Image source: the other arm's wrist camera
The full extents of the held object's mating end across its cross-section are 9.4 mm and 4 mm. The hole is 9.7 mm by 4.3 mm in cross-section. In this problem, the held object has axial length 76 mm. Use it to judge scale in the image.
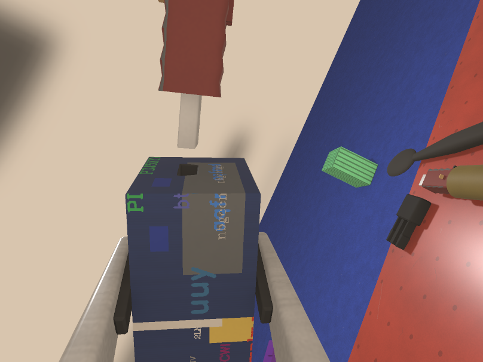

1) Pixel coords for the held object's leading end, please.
(188, 145)
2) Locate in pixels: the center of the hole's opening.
(188, 169)
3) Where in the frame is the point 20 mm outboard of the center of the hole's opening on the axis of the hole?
(188, 84)
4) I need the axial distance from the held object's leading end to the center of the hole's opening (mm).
5.8 mm
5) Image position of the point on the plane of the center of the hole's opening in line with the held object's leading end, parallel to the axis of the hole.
(188, 169)
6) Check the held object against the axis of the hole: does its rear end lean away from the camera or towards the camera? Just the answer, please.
Away
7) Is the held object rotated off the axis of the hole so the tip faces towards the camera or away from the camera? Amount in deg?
Towards, 4 deg
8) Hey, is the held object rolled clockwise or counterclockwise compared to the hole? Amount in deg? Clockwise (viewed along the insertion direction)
Clockwise, 4 deg
